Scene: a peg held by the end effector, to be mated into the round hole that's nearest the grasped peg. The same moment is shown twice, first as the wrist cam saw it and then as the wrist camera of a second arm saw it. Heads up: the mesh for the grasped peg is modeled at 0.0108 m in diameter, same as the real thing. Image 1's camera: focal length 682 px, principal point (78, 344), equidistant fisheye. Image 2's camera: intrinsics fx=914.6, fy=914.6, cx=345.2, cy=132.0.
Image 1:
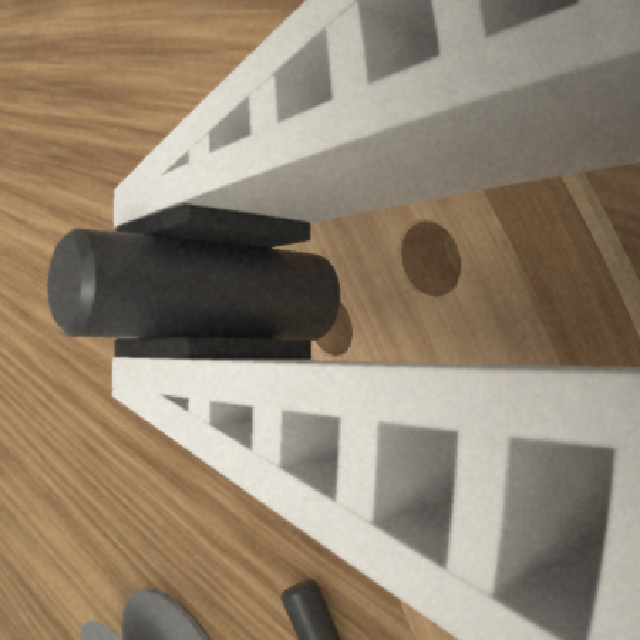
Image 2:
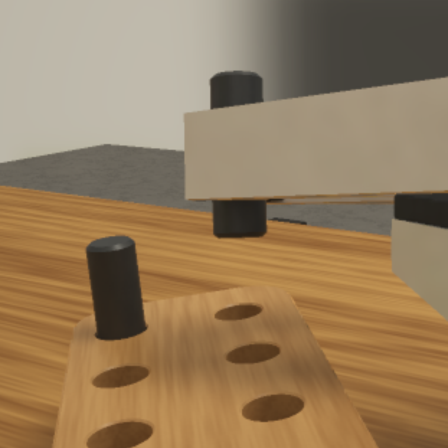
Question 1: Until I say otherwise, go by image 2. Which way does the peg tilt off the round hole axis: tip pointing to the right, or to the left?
Left

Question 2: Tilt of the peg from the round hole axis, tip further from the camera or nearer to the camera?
Nearer

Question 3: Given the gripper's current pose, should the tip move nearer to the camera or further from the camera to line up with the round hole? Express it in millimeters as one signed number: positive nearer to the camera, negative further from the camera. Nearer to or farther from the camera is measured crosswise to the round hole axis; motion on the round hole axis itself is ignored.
0
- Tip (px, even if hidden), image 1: (315, 298)
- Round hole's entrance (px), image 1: (428, 259)
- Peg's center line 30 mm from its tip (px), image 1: (94, 283)
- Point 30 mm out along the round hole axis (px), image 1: (281, 308)
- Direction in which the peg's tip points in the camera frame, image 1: [0.92, 0.01, 0.40]
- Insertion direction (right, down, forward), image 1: [0.89, -0.27, 0.37]
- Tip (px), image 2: (240, 237)
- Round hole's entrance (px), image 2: (253, 352)
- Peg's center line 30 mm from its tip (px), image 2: (236, 91)
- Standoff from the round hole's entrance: 24 mm
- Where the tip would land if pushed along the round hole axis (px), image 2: (252, 352)
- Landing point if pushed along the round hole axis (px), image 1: (428, 260)

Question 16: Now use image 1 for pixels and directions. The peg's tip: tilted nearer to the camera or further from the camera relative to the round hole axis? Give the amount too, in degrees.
Further, 3°

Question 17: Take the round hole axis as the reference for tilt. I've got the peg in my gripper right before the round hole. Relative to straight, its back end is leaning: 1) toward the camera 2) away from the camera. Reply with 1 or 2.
1
